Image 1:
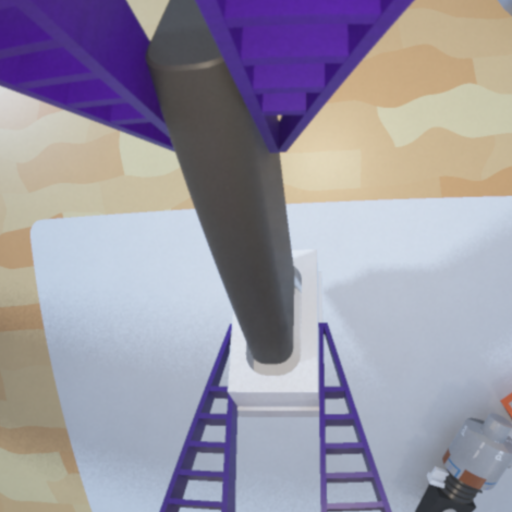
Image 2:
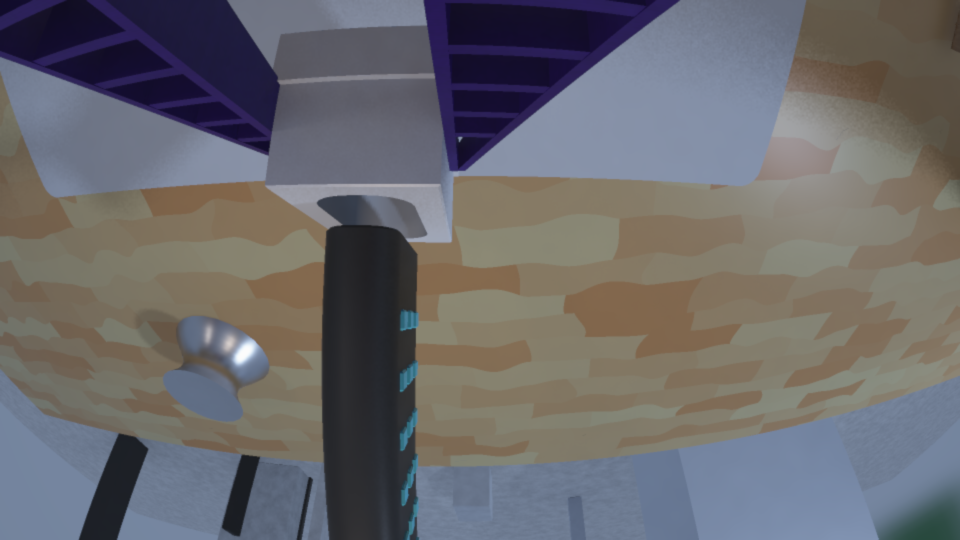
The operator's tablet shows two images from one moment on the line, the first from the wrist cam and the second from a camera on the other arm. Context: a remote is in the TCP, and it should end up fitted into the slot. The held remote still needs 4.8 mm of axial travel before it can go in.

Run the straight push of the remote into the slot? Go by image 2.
Yes. It's lined up and straight, so guide it straight in.

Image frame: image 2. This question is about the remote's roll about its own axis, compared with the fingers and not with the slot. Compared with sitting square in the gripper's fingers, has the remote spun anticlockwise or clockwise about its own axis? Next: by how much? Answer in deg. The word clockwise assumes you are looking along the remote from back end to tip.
0 degrees

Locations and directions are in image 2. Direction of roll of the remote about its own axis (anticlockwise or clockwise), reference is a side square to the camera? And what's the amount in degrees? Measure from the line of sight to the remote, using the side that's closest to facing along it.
anticlockwise, 11 degrees
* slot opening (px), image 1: (274, 315)
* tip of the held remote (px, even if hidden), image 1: (273, 310)
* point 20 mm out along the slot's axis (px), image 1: (268, 290)
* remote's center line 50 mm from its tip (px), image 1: (254, 229)
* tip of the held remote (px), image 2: (378, 242)
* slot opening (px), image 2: (379, 221)
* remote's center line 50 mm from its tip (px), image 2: (376, 462)
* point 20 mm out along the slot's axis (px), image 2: (375, 310)
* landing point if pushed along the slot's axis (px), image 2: (379, 221)
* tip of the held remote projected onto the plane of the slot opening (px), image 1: (274, 315)
